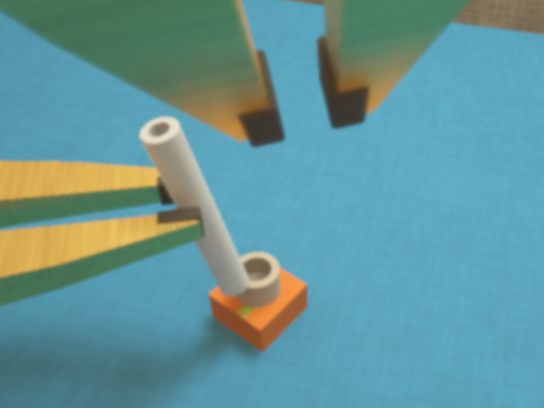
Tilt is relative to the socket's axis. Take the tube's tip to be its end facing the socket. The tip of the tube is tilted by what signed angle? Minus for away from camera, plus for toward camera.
-2°
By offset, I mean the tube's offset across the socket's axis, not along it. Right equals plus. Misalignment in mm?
-12 mm
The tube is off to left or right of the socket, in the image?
Left
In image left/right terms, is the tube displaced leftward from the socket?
Yes
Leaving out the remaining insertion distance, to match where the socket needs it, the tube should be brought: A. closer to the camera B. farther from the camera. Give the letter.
B
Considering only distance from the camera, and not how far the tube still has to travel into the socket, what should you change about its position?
Move it farther from the camera
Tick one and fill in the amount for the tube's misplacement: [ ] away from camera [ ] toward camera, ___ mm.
Toward camera, 9 mm
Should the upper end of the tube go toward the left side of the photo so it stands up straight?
No
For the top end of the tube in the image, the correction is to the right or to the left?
right
